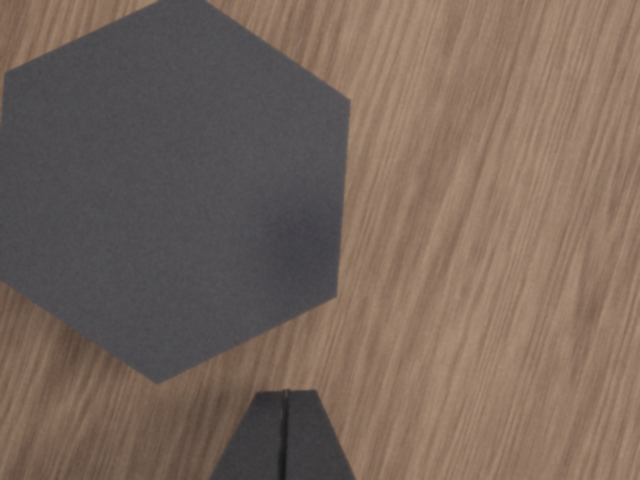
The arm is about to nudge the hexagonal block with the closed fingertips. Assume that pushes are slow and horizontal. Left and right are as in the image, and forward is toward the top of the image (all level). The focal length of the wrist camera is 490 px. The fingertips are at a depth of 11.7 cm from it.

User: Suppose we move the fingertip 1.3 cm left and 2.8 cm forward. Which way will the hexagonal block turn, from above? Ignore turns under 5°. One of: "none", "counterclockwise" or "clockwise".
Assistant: none
